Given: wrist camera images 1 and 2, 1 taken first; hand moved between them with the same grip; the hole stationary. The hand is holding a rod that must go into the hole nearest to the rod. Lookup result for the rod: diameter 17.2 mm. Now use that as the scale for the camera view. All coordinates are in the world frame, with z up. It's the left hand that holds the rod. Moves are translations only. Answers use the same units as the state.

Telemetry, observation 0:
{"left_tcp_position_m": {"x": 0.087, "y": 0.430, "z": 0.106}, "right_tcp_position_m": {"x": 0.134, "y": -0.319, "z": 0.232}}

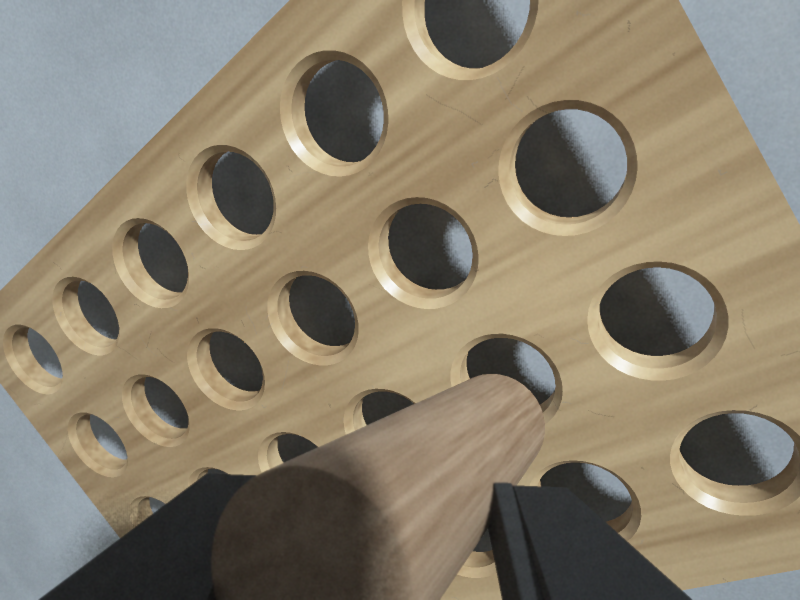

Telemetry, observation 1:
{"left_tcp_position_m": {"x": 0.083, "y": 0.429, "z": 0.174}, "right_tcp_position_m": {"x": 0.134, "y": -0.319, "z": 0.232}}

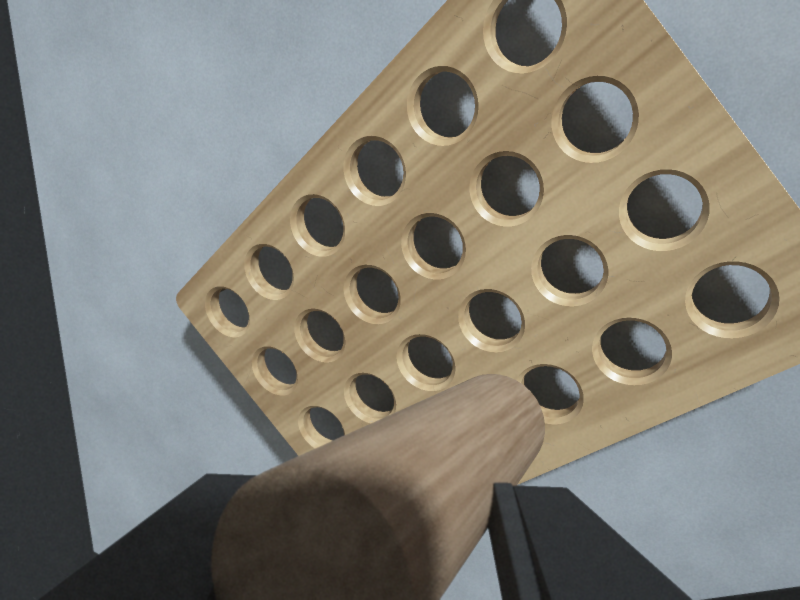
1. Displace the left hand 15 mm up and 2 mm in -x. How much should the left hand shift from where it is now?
{"x": -0.002, "y": 0.000, "z": 0.015}
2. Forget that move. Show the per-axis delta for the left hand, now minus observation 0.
{"x": -0.004, "y": -0.001, "z": 0.068}
